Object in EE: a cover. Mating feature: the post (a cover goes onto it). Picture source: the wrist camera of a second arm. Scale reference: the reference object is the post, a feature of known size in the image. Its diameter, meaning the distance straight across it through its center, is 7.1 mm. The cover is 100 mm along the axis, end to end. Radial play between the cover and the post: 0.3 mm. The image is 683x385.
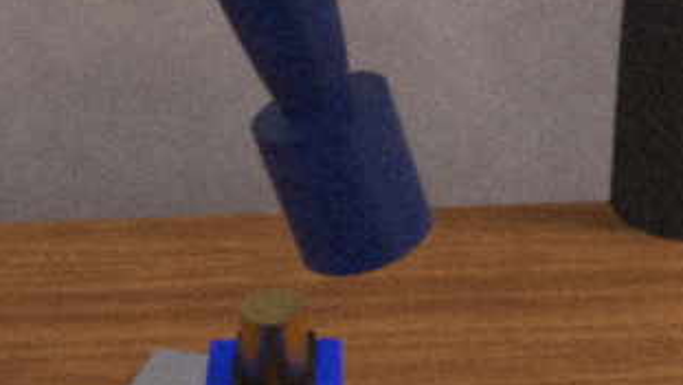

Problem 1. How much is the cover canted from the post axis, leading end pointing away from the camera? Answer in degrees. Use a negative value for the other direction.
-3

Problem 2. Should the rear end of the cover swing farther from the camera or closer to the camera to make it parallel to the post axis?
closer

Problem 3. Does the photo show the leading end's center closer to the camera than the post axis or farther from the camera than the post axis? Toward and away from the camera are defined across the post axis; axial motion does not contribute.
farther

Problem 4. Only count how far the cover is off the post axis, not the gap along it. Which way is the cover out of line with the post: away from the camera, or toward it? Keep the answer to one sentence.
It is out of line away from the camera.

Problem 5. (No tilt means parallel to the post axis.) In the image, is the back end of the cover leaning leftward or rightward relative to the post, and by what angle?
Leftward, 18°

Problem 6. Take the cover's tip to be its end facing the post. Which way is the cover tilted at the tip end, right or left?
Right

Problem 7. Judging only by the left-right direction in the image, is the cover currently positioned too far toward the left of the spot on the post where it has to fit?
No
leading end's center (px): [368, 238]
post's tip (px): [271, 306]
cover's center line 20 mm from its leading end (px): [308, 76]
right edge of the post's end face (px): [304, 305]
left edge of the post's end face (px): [239, 306]
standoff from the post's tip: 5.6 mm
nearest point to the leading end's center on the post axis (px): [270, 261]
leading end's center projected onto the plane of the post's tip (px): [367, 282]
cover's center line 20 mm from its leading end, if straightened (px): [369, 70]
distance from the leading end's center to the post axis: 11.4 mm
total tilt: 18°
